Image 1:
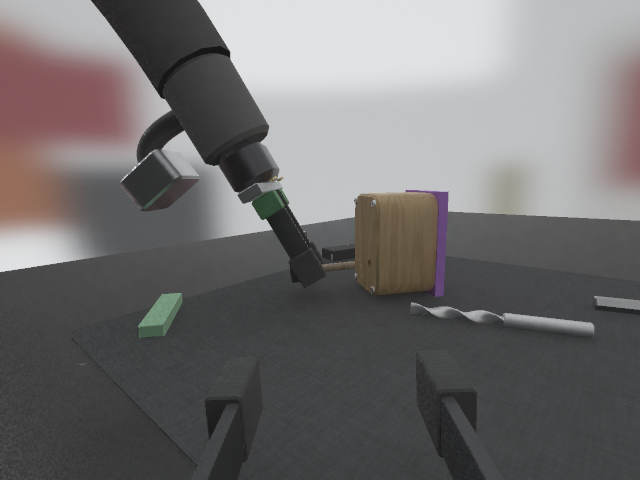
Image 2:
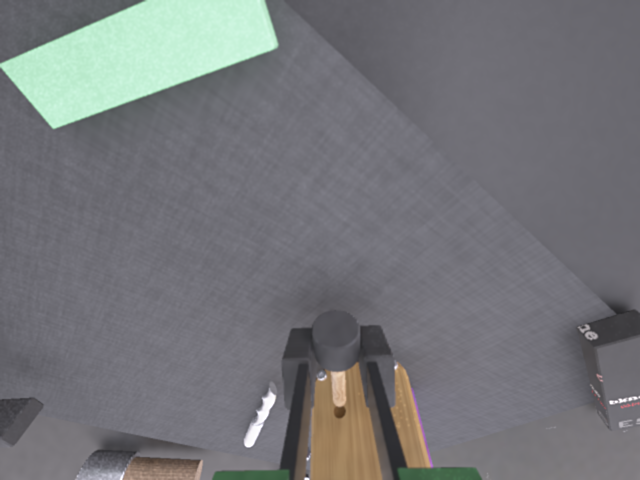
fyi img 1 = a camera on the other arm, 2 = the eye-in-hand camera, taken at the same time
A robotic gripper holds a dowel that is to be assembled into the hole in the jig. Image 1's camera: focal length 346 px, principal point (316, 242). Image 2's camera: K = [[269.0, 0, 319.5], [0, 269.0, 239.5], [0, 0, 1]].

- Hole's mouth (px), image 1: (369, 263)
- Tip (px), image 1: (354, 264)
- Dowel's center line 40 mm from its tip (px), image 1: (296, 271)
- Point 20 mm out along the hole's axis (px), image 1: (341, 265)
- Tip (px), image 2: (339, 399)
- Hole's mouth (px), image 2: (339, 411)
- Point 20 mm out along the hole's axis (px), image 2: (326, 391)
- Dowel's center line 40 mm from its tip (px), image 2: (336, 334)
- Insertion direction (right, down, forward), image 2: [0.30, 0.76, 0.58]
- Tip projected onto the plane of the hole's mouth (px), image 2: (345, 408)
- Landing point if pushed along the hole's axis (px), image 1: (368, 263)
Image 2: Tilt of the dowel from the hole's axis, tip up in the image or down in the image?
Down
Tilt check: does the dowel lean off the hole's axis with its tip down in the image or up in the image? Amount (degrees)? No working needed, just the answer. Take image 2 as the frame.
Down, 5 degrees
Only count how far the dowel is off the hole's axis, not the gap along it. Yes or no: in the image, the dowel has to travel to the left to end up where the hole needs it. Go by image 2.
Yes
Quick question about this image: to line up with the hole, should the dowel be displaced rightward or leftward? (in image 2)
It should be displaced leftward.
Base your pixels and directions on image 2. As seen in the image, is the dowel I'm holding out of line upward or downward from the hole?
upward
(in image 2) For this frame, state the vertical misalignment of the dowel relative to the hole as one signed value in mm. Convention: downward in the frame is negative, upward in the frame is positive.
+0.7 mm
